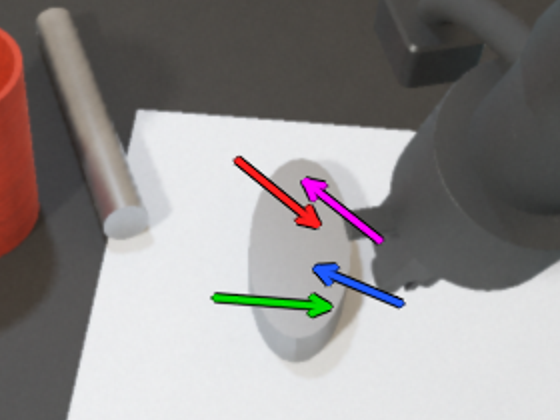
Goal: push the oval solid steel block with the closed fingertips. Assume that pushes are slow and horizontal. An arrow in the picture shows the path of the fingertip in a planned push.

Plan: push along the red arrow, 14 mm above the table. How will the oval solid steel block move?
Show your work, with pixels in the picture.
The push goes from (237, 160) to (316, 224).
In the picture, it goes mostly right.
The center of mass is at (298, 254). Projected to the push's height, it's at (299, 249).
The push's line passes above the center of mass.
Pushing right, above the center of mass, turns it clockwise.
Answer: It slides, and turns clockwise by about 30° (seen from above).
